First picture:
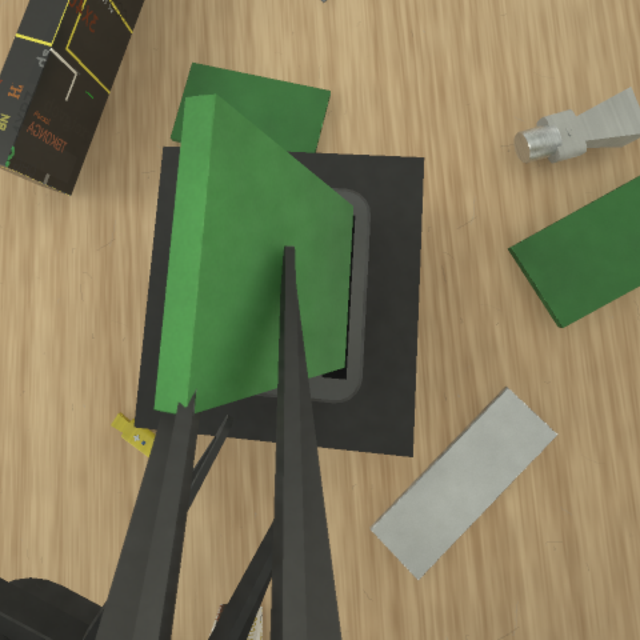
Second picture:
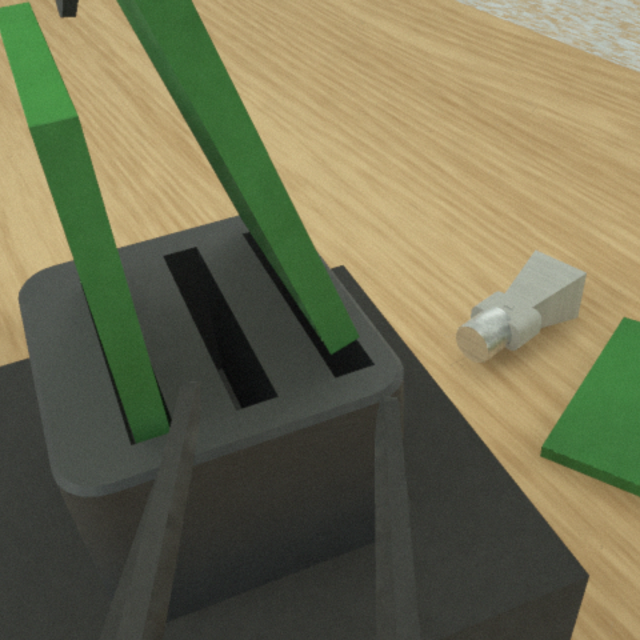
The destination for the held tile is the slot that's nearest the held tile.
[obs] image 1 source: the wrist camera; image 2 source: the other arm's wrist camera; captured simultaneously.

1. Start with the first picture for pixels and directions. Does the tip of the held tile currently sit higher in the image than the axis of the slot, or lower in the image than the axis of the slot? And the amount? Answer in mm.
3.6 mm higher

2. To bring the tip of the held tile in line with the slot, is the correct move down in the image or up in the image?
Down

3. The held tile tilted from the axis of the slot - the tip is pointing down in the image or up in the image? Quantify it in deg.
1° down

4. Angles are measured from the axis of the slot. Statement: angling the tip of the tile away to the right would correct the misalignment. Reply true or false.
false

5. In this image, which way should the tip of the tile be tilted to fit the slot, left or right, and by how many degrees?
Left, 18 degrees

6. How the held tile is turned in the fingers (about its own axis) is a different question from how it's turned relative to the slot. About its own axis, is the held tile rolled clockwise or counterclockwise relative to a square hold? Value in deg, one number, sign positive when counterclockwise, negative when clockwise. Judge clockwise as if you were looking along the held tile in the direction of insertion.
0

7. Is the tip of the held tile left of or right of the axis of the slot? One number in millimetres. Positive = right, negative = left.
0.4

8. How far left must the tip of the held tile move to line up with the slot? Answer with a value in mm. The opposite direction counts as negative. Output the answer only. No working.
0.4
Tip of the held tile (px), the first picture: (340, 284)
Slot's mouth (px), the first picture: (338, 295)
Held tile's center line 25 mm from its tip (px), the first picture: (318, 279)
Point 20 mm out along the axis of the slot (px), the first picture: (341, 293)
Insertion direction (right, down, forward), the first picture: [0.10, 0.13, 0.99]
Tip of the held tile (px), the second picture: (294, 272)
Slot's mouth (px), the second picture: (301, 291)
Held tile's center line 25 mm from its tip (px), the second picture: (246, 184)
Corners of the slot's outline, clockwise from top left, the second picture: (242, 233), (274, 224), (375, 364), (335, 378)
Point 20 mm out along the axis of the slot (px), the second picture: (292, 212)
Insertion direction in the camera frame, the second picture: [0.08, 0.73, 0.68]
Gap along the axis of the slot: 2.8 mm
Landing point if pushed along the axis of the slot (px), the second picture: (295, 283)
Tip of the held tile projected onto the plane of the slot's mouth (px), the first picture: (339, 285)

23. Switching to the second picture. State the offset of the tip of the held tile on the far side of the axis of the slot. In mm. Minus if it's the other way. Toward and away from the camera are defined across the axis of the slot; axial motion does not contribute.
3.5
